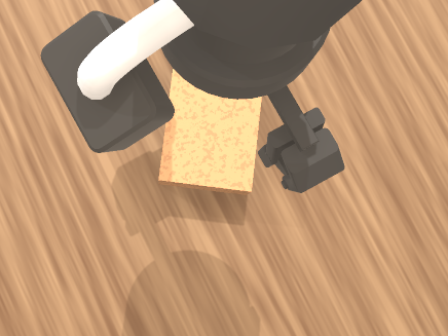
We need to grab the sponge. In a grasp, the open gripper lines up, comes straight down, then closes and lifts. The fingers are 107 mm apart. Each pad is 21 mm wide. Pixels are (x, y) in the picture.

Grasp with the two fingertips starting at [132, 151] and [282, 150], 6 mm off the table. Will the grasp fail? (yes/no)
no
